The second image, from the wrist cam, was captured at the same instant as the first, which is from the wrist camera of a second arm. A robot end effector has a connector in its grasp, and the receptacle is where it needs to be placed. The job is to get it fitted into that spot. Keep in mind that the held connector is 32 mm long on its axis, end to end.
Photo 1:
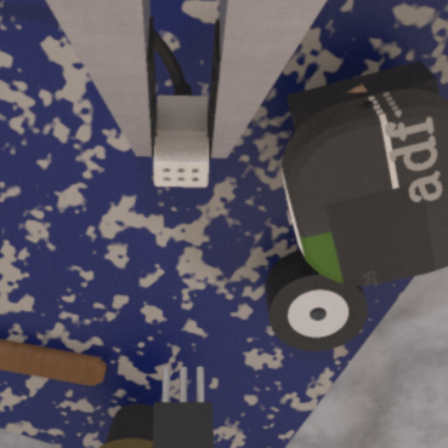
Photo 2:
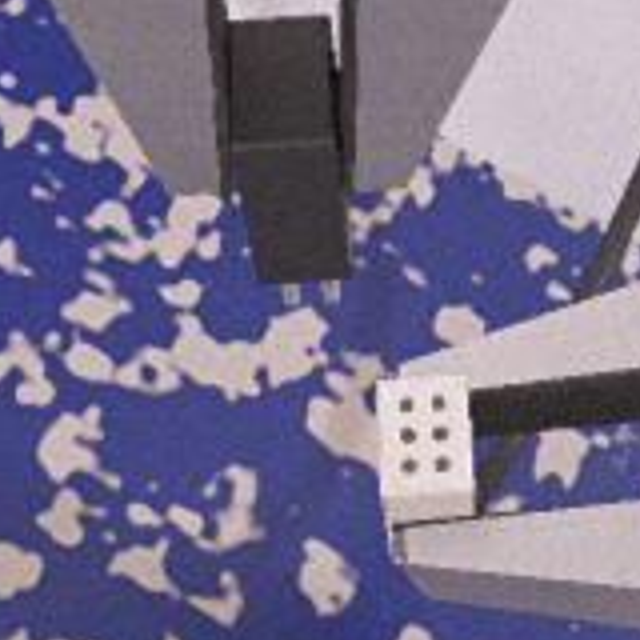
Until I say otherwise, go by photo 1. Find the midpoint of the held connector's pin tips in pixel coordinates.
(183, 371)
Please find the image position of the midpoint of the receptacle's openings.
(181, 175)
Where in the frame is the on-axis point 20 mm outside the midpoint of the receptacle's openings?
(179, 246)
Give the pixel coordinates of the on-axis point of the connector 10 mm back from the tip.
(183, 420)
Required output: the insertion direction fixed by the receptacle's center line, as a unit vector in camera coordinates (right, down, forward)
[0.00, -0.76, 0.65]
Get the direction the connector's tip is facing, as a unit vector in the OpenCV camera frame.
[-0.01, -0.75, 0.66]
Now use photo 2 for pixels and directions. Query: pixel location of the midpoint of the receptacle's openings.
(423, 433)
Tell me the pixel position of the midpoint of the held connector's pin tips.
(310, 261)
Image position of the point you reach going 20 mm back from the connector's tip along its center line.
(292, 154)
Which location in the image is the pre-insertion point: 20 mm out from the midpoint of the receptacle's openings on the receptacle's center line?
(415, 357)
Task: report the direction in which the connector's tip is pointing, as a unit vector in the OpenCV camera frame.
[0.09, 0.49, 0.87]
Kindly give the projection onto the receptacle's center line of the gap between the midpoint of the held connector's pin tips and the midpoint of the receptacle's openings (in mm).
45.1
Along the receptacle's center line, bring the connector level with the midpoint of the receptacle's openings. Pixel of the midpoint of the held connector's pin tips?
(347, 449)
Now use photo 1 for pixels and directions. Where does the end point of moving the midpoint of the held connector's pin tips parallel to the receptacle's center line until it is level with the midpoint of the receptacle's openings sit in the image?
(186, 195)
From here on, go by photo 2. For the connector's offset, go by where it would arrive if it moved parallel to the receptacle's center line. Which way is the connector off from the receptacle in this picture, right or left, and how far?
Left, 8.3 mm
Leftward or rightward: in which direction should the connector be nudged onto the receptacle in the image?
Rightward
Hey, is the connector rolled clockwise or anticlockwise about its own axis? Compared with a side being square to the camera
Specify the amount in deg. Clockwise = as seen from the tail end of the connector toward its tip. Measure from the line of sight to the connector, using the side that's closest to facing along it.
7° clockwise
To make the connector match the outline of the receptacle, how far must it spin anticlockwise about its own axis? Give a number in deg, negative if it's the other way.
0
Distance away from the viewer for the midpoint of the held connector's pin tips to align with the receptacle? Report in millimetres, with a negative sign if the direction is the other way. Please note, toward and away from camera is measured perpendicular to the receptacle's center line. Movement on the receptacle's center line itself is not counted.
0.5
